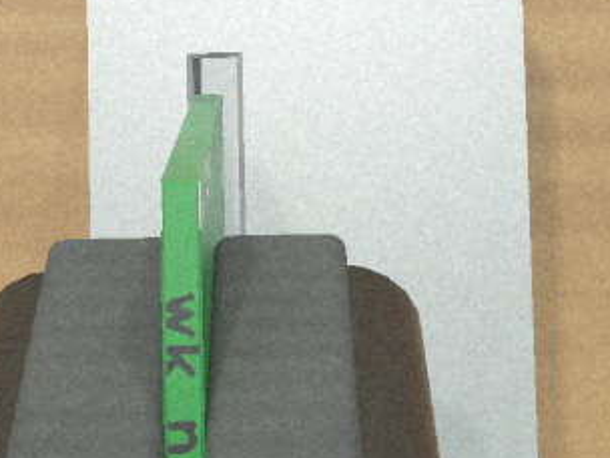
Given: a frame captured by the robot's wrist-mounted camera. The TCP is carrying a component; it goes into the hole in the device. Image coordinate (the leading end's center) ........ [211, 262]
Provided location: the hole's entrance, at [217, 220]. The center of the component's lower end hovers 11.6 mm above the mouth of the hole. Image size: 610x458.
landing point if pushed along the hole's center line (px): [218, 227]
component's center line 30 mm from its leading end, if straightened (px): [184, 402]
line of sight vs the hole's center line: 12°
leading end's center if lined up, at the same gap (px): [210, 255]
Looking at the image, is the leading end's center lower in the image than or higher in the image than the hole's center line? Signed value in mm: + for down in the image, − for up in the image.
0.5
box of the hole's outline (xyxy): [192, 58, 242, 384]
